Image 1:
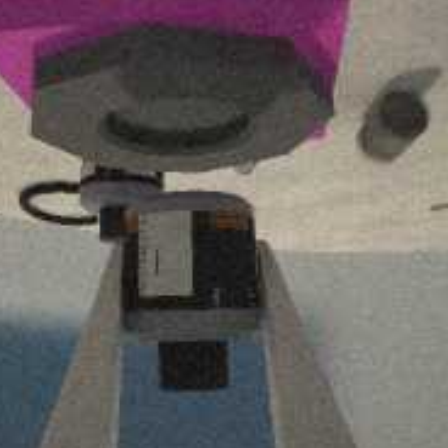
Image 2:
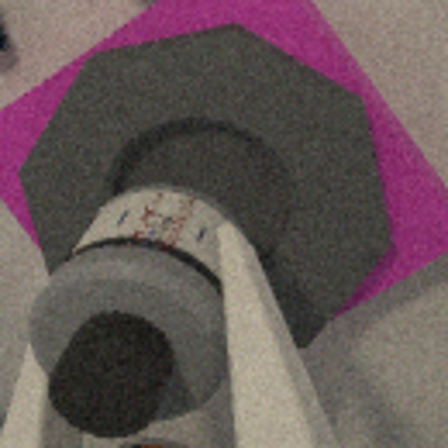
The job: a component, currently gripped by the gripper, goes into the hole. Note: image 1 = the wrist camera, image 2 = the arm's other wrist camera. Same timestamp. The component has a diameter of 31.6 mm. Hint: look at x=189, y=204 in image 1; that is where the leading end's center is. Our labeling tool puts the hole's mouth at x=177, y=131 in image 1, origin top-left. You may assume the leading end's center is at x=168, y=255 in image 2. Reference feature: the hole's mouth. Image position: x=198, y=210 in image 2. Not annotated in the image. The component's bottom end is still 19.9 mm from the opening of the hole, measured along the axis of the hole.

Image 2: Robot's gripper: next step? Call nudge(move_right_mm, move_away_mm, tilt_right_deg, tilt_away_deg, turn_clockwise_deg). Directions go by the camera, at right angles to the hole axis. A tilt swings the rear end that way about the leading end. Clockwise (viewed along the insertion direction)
nudge(2.0, -1.8, 0, 0, 0)
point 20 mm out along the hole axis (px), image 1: x=178, y=204
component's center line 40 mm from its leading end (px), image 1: x=193, y=361
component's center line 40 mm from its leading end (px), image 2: x=114, y=372
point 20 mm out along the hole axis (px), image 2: x=181, y=251
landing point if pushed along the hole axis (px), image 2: x=186, y=213
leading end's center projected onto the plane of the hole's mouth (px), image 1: x=187, y=131
